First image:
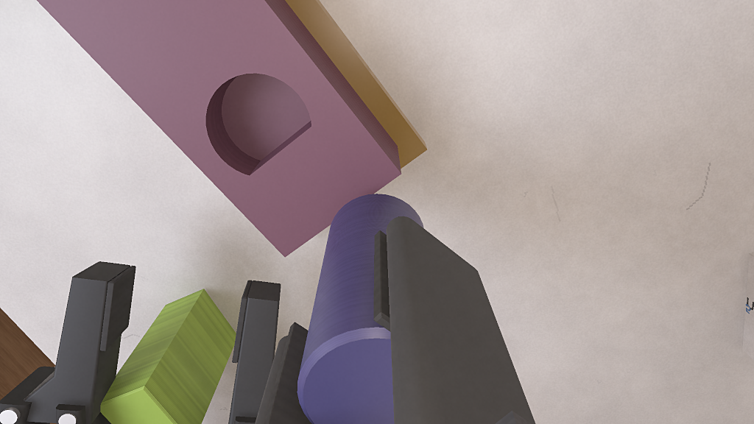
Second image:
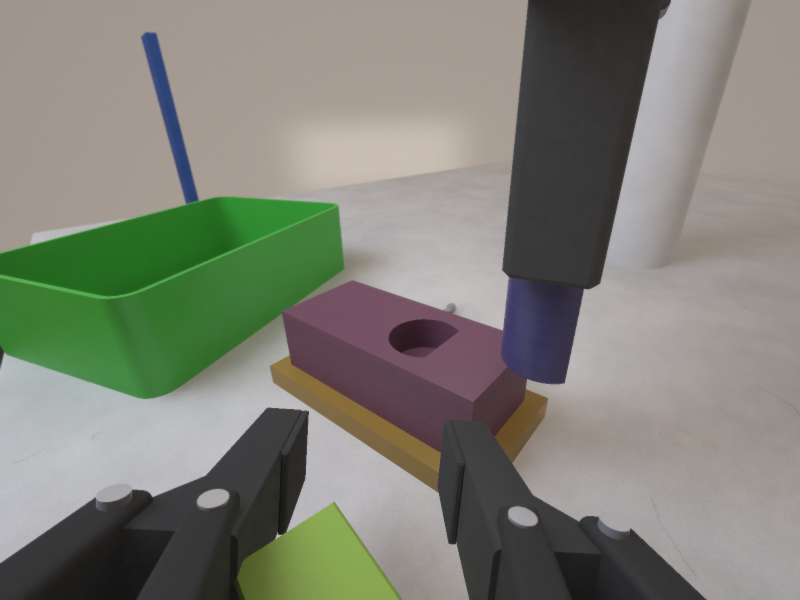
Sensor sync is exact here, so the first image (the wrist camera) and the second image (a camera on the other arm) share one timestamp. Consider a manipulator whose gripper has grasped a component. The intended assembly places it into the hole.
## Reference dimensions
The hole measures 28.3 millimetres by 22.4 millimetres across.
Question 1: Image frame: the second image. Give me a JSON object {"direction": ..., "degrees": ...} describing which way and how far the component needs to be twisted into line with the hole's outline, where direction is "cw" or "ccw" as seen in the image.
{"direction": "cw", "degrees": 13}
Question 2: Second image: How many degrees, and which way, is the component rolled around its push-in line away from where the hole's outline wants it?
13° counterclockwise.
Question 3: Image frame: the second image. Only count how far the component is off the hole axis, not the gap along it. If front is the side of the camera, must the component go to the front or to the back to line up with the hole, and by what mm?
To the back, 14 mm.
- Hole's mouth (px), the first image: (259, 127)
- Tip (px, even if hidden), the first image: (377, 236)
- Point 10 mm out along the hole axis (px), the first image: (249, 137)
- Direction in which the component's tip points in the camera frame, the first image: [0.00, -0.40, 0.92]
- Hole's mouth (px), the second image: (424, 336)
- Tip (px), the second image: (543, 360)
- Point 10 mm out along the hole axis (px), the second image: (424, 314)
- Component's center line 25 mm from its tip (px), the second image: (554, 291)
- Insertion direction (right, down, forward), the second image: [0.03, 0.89, 0.45]
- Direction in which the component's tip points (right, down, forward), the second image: [0.03, 0.89, 0.45]
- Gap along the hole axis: 4 mm
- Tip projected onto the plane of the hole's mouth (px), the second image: (541, 370)
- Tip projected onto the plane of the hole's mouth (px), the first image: (377, 230)
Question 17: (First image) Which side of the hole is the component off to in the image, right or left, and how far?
Right, 40 mm
